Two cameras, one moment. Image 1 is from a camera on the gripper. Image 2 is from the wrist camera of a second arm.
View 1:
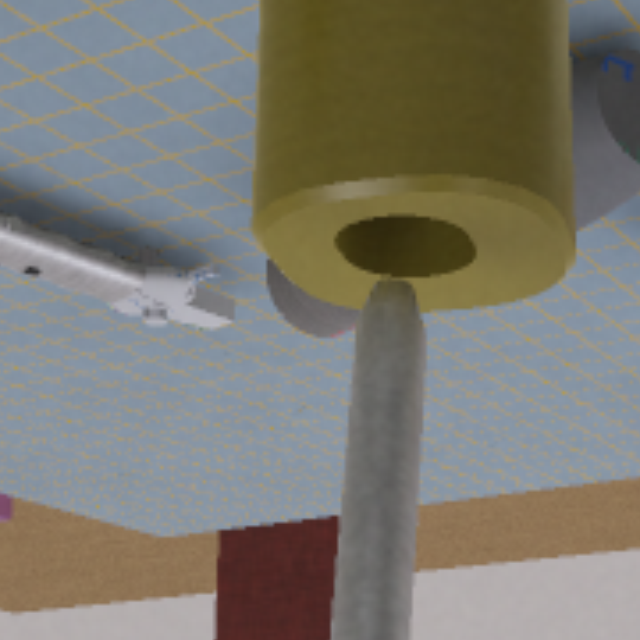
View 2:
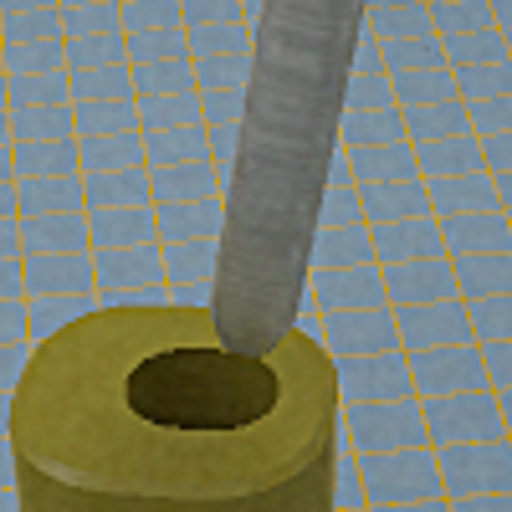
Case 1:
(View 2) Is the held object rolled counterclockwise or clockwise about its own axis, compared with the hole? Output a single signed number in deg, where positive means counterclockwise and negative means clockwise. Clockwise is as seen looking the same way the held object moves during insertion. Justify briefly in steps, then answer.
Across its leading end, its midline runs from (219, 336) to (271, 350)
Matched to the hole, that would run from (219, 337) to (272, 348)
So it's rolled about 5° clockwise
Answer: -5
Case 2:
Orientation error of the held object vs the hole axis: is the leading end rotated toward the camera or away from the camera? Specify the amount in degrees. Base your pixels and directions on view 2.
Away, 1 degree
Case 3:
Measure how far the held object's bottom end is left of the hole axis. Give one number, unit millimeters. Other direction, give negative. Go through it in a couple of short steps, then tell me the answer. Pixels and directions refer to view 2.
Leading end at (245, 343), hole at (202, 388)
Gap along the axis ≈ 6.1 mm
Pushed straight in, it lands at (246, 392)
Its miss has a component of 44.3 px right
Scale that way ≈ 10.23 px/mm
Offset = 44.3 / 10.23 = 4.3 mm
Answer: -4.3
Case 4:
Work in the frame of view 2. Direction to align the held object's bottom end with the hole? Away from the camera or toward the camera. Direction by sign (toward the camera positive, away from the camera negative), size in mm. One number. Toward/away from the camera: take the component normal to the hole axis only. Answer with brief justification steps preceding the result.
View 2: leading end at (245, 343), hole at (202, 388)
View 1: leading end at (395, 292), hole at (406, 248)
Let g be the gap along the axis, d the offset away from view 2's camera, and s the offset to the right in view 2
s ≈ 4.3 mm
In view 2 it looks 4.1 mm out along the axis: 0.78 g + 0.63 d - 0.01 s = 4.1
In view 1 it looks -1.0 mm across the axis (right is positive): -0.91 d - 0.42 s = -1.0
Solving: g = 6.0 mm, d = -0.9 mm
Answer: -0.9
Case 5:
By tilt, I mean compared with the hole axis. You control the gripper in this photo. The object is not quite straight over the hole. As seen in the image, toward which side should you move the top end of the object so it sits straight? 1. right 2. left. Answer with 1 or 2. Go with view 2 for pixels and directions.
2
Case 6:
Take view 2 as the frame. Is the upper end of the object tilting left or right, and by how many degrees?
Right, 10 degrees
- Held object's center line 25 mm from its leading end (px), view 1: (376, 556)
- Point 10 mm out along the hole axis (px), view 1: (405, 349)
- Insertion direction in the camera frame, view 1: [0.00, -0.95, 0.31]
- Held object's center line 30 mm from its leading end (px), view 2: (299, 70)
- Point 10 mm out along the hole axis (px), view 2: (199, 306)
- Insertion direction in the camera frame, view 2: [0.06, 0.71, 0.70]
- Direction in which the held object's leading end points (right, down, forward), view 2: [-0.11, 0.69, 0.71]
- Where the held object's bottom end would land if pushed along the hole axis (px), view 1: (395, 229)
